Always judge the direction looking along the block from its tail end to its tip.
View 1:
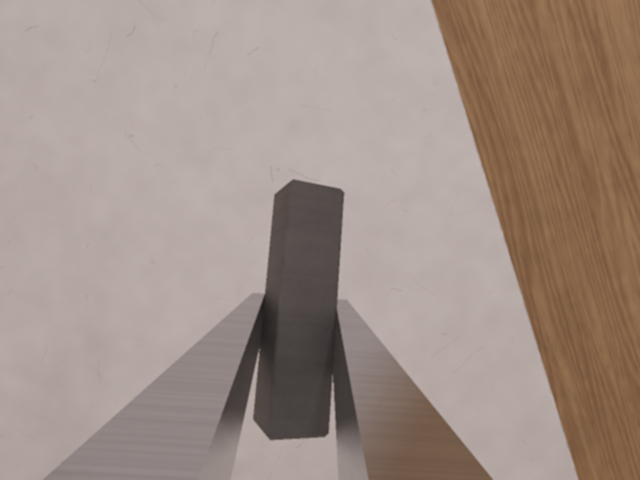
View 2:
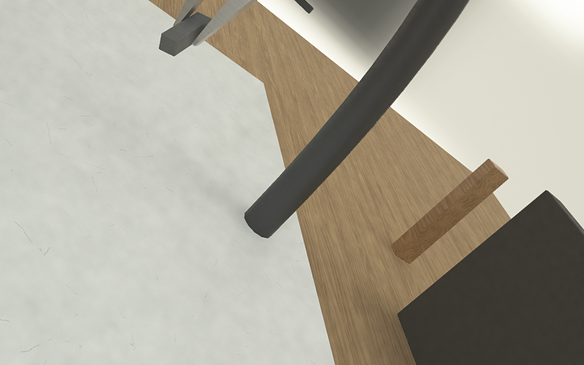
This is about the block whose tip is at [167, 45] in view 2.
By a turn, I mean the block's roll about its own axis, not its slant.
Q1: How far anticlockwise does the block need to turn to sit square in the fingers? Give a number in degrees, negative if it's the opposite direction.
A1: +20
